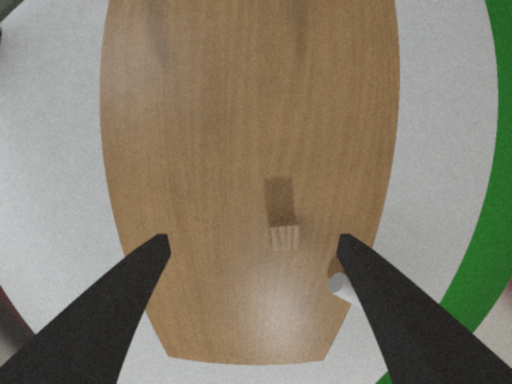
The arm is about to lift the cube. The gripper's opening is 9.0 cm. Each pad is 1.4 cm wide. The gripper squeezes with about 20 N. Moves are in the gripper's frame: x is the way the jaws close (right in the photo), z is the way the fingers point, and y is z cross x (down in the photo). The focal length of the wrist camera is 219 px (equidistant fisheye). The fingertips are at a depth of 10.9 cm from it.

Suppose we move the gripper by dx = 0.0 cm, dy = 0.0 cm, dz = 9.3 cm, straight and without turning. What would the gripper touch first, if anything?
The table

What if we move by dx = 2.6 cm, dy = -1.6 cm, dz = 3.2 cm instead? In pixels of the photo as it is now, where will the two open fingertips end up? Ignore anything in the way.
(223, 194) and (360, 194)

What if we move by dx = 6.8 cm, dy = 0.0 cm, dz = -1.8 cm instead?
(305, 266) and (444, 248)

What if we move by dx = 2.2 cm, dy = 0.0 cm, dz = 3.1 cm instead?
(218, 218) and (352, 217)

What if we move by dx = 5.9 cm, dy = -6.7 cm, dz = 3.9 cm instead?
(277, 109) and (403, 121)
